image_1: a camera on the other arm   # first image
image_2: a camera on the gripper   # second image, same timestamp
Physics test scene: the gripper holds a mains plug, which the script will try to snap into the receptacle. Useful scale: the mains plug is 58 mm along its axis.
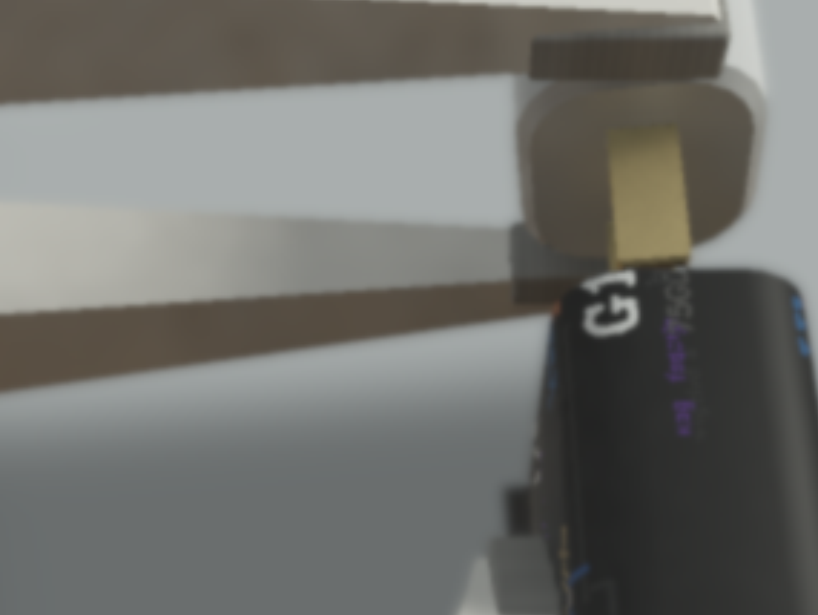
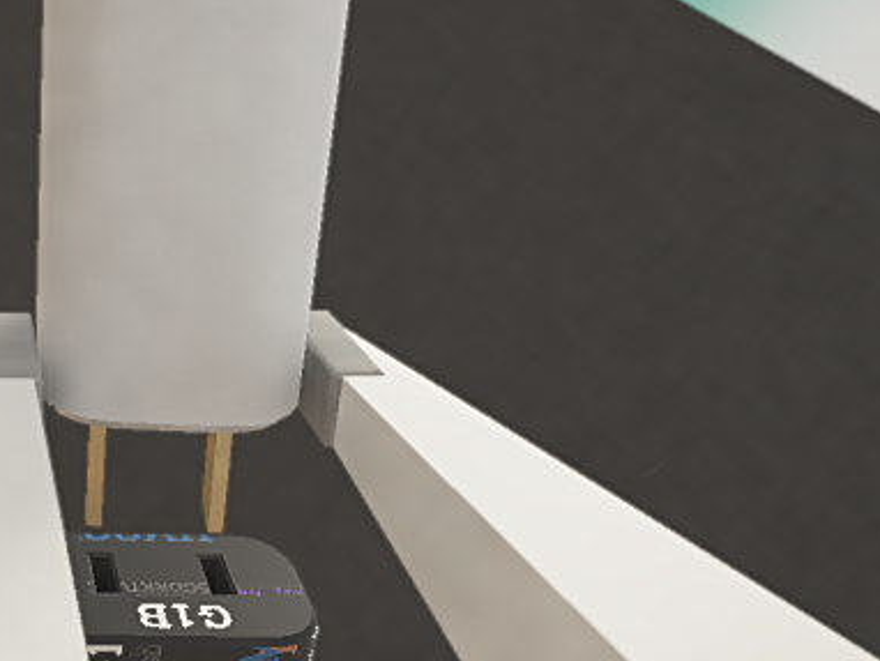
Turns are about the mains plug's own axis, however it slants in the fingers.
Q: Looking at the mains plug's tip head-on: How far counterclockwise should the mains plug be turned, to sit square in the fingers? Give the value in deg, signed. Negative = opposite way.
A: -7
